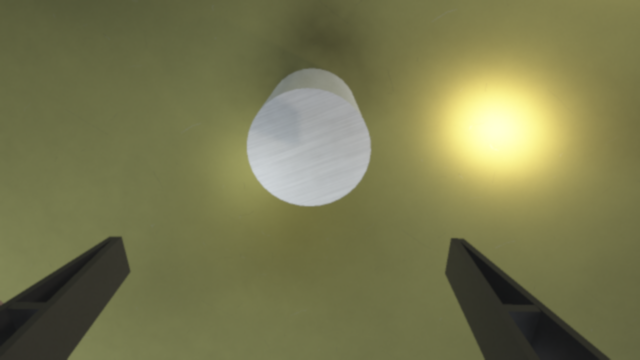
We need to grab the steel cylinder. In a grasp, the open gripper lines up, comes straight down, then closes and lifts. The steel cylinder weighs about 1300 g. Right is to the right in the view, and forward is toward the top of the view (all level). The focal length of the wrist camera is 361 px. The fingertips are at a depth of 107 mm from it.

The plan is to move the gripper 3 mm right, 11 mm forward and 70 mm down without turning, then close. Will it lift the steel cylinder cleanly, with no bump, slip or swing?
Yes.

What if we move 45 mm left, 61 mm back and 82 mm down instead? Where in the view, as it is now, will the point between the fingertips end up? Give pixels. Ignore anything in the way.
(224, 259)

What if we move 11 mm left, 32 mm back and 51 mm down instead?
(275, 247)

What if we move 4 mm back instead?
(287, 267)

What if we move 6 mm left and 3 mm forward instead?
(266, 246)

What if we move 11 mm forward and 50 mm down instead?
(296, 160)

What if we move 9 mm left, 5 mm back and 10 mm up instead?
(252, 290)

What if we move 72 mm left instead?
(44, 254)
